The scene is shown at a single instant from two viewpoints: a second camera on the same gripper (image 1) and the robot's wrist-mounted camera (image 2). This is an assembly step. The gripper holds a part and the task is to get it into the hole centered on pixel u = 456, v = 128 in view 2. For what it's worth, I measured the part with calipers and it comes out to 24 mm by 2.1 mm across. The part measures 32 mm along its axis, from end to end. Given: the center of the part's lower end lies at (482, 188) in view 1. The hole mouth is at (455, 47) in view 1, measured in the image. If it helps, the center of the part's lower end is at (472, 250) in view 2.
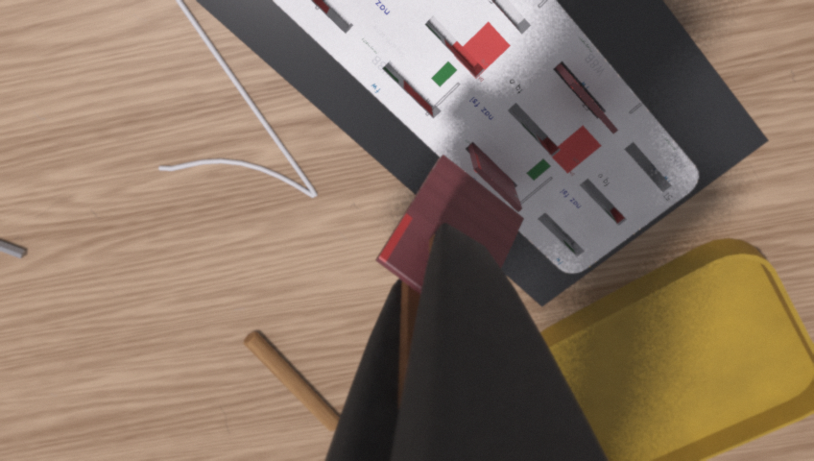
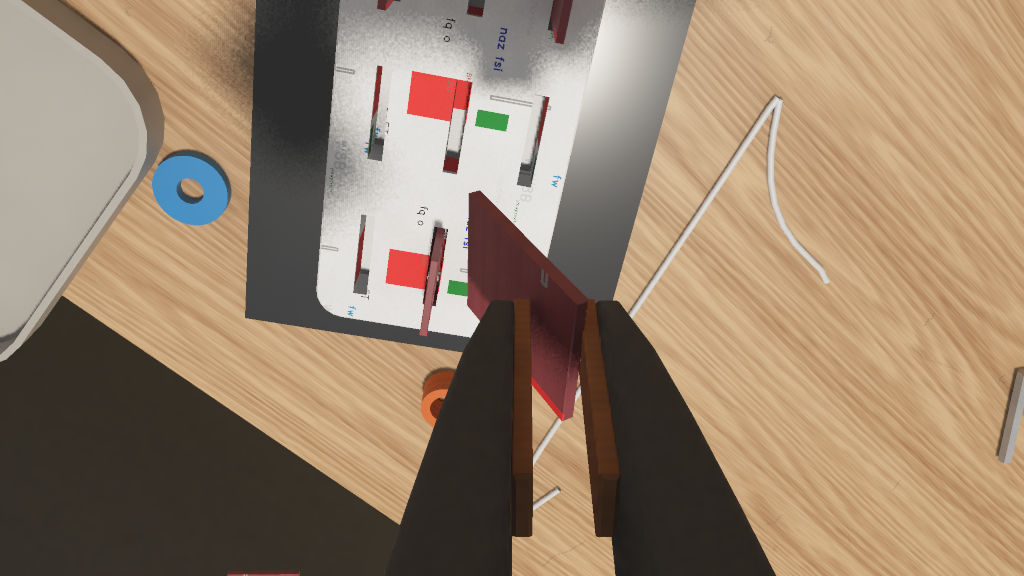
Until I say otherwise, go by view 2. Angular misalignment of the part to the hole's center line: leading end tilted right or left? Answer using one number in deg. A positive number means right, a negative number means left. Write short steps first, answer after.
Leading end at (472, 250)
30 mm back along its center line: (567, 356)
If it were straight, that would be at (462, 342)
The difference has a component of 109.7 px right
At about 6.86 px/mm, that's 109.7 / 6.86 = 16.0 mm
Its back end leans asin(16.0 / 30) = 32° that way, so its leading end points left
Final answer: -32

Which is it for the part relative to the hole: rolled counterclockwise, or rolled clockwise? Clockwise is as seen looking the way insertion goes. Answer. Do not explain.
Counterclockwise

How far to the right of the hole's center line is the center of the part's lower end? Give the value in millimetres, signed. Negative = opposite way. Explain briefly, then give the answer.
Leading end at (472, 250), hole at (456, 128)
Gap along the axis ≈ 87.6 mm
Pushed straight in, it lands at (488, 107)
Its miss has a component of 28.0 px right
Scale that way ≈ 3.74 px/mm
Offset = 28.0 / 3.74 = 7.5 mm
Final answer: 7.5

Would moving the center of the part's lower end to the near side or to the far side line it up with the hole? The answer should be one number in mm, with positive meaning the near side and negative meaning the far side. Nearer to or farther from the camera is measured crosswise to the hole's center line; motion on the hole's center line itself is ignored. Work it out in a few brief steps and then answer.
View 2: leading end at (472, 250), hole at (456, 128)
View 1: leading end at (482, 188), hole at (455, 47)
Let g be the gap along the axis, d the offset away from view 2's camera, and s the offset to the right in view 2
s ≈ 7.5 mm
In view 2 it looks 19.6 mm out along the axis: 0.31 g + 0.95 d - 0.05 s = 19.6
In view 1 it looks 31.3 mm out along the axis: 0.25 g - 0.87 d + 0.42 s = 31.3
Solving: g = 87.0 mm, d = -7.4 mm
Final answer: -7.4

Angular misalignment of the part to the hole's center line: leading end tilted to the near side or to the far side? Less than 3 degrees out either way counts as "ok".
Near side

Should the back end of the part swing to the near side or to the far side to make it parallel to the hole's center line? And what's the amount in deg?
Near side, 6 degrees

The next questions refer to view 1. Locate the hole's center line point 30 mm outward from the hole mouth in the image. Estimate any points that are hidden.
(462, 71)

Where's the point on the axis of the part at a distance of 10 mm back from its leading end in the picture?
(465, 218)

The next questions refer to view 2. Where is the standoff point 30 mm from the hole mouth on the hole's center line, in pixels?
(448, 167)

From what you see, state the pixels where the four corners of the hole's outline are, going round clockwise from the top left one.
(456, 79), (471, 82), (457, 174), (442, 172)

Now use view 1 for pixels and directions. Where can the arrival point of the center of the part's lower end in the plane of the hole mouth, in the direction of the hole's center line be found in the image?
(454, 78)
